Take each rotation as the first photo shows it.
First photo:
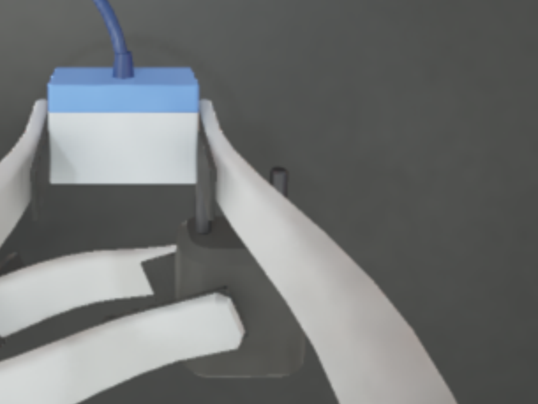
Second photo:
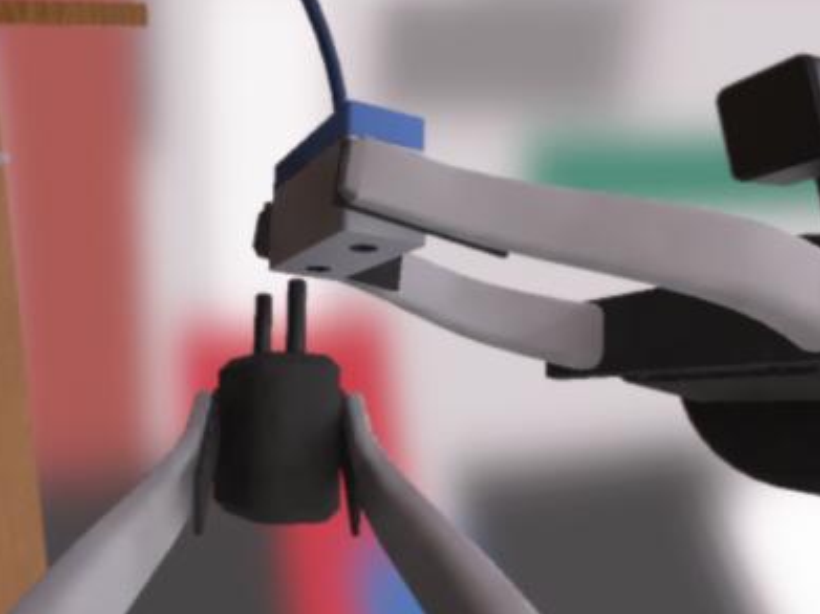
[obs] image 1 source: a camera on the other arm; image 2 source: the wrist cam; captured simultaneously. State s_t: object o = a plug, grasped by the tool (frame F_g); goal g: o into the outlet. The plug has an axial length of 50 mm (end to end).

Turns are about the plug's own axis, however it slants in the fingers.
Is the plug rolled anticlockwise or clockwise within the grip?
anticlockwise
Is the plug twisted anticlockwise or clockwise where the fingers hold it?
anticlockwise
